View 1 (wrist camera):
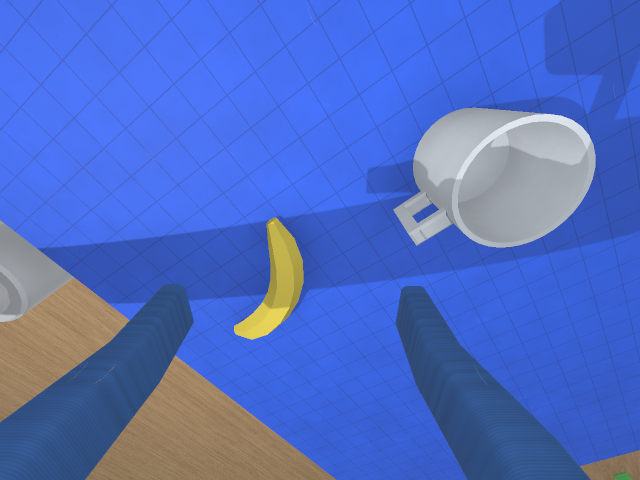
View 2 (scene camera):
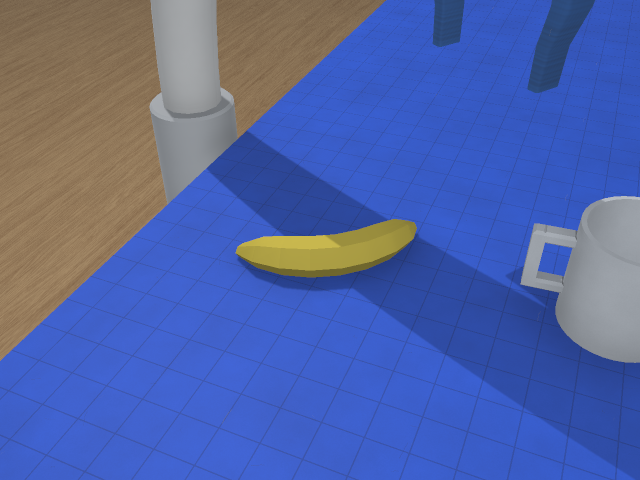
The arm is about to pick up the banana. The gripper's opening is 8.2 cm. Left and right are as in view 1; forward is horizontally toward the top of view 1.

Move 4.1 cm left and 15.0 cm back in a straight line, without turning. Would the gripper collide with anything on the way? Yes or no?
No
